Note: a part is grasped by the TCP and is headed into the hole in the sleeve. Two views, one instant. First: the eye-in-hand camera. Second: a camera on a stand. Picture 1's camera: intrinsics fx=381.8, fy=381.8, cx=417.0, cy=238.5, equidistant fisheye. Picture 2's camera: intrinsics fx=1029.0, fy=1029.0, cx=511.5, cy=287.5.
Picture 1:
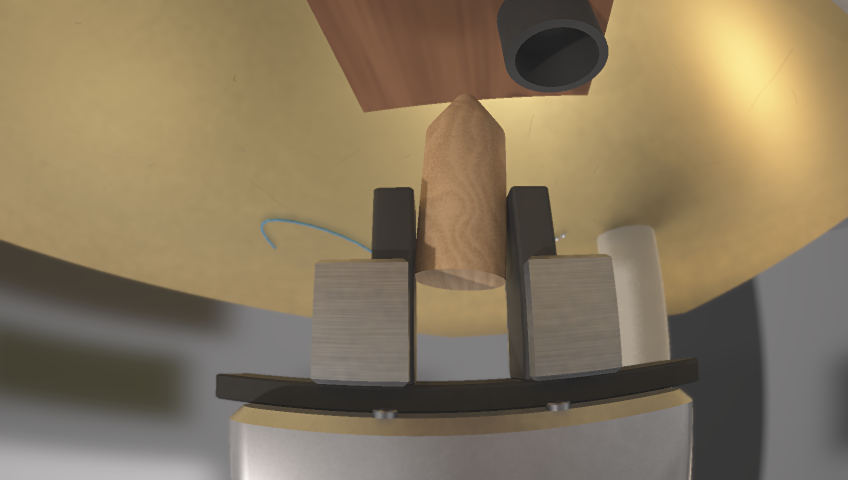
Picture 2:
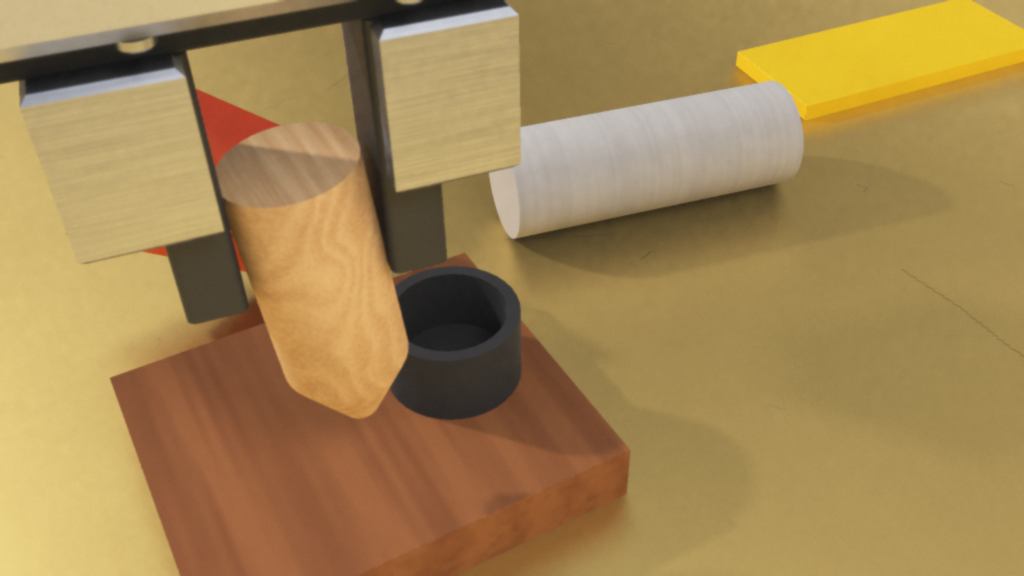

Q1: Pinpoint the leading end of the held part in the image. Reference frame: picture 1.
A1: (466, 101)
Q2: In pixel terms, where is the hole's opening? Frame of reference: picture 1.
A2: (557, 59)
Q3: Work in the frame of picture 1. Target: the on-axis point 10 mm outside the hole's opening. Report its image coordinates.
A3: (565, 86)
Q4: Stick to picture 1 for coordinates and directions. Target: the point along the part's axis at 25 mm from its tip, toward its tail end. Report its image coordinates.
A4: (464, 172)
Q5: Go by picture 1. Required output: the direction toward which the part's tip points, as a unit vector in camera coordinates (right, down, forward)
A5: [0.09, -0.94, 0.33]
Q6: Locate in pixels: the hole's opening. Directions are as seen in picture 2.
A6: (449, 311)
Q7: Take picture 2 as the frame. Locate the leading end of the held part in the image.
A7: (361, 405)
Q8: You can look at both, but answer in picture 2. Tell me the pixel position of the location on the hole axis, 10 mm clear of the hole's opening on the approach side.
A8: (447, 273)
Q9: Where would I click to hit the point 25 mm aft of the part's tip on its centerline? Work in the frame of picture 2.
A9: (331, 306)
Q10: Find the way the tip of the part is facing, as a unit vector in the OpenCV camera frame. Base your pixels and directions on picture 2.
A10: [0.11, 0.75, 0.66]
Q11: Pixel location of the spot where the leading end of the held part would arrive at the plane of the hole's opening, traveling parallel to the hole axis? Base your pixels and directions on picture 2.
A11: (361, 406)
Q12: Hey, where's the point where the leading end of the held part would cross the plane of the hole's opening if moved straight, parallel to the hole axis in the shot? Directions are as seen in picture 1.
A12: (466, 99)
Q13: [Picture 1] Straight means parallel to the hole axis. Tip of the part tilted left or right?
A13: Right
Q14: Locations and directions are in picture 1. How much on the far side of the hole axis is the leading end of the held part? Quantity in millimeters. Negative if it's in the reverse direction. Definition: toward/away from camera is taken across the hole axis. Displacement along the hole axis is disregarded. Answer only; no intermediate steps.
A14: 11.8
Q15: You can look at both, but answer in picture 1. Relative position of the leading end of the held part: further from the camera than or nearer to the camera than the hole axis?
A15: Further
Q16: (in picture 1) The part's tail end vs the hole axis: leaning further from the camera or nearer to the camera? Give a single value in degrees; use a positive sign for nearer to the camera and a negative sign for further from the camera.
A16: 3
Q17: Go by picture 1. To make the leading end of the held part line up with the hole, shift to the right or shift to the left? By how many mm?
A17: 28.0 mm right
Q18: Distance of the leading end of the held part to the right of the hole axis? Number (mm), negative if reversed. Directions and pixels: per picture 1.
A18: -28.0
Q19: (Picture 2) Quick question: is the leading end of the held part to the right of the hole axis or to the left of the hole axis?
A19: Left
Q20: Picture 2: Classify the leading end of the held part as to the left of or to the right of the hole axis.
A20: Left
